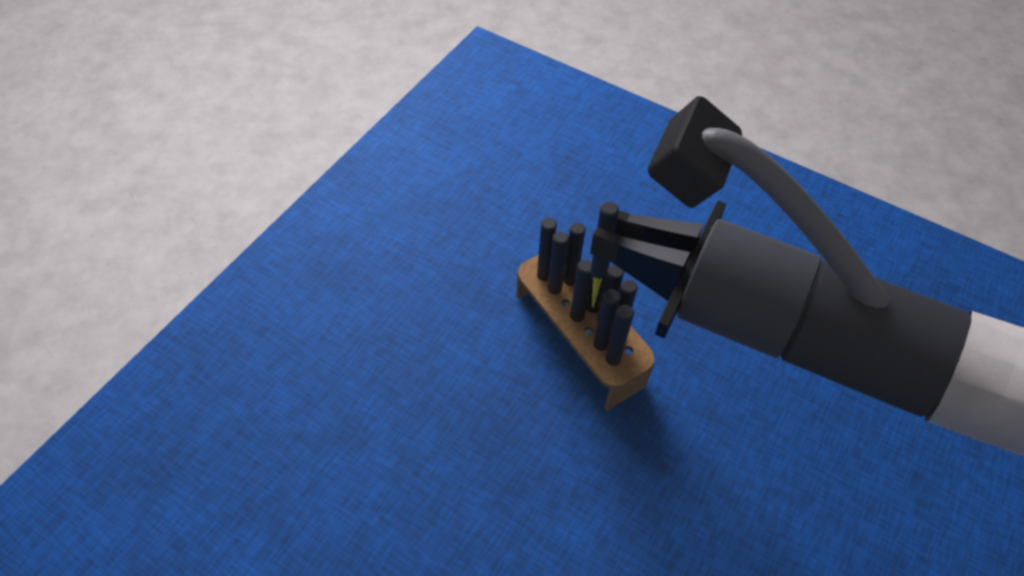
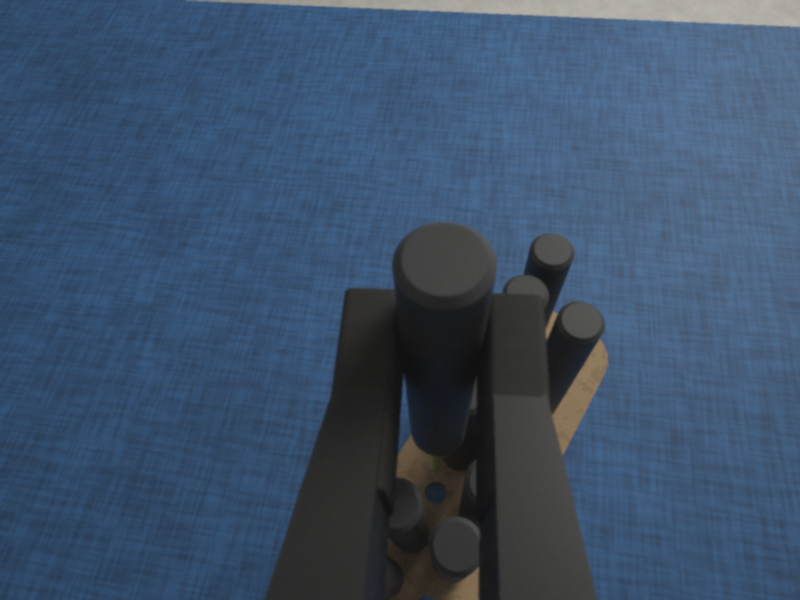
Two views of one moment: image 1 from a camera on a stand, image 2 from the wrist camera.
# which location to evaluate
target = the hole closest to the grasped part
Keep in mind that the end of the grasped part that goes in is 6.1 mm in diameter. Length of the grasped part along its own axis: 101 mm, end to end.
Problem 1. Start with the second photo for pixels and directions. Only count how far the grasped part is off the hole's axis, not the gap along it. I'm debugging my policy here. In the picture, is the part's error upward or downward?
Upward
